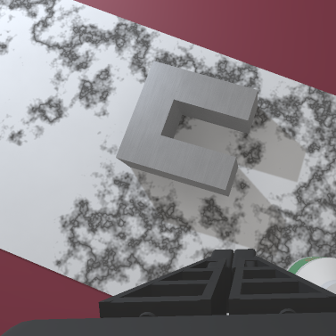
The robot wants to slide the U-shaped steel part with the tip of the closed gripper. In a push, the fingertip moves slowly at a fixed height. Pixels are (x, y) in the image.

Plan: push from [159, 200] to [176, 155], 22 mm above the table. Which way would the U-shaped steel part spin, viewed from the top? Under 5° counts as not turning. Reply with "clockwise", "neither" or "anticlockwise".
neither
